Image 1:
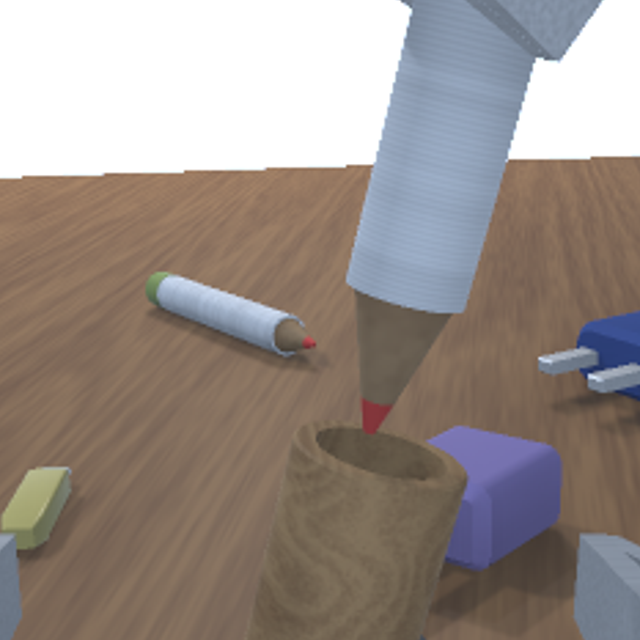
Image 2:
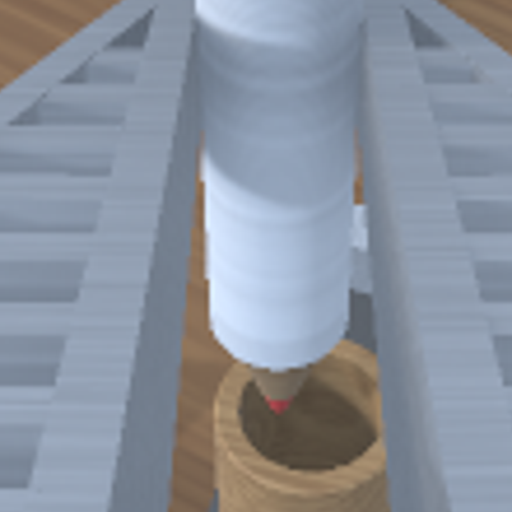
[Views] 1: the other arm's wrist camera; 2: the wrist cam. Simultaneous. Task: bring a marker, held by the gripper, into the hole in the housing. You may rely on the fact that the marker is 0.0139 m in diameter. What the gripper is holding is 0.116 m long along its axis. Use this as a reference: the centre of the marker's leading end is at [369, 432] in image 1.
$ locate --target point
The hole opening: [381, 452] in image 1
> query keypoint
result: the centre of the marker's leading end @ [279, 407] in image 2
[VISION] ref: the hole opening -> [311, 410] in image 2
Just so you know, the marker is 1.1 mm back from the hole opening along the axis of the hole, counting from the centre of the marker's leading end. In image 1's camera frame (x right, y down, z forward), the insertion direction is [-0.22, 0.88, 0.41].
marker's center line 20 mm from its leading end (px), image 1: [412, 265]
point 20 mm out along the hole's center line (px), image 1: [427, 284]
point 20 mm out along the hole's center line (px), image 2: [314, 296]
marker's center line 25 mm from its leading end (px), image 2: [279, 261]
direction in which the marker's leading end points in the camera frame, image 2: [0.00, 0.72, 0.70]
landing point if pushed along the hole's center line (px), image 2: [279, 413]
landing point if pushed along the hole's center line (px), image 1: [366, 441]
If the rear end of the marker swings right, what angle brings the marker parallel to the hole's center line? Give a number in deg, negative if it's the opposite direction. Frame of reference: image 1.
0.0
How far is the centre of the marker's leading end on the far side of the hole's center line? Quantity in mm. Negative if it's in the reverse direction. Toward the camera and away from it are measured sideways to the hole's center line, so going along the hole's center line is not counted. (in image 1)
2.9
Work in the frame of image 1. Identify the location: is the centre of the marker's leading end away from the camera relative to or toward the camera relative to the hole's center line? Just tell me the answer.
away
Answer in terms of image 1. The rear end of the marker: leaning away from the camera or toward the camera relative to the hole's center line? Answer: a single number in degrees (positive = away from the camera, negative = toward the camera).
0.0
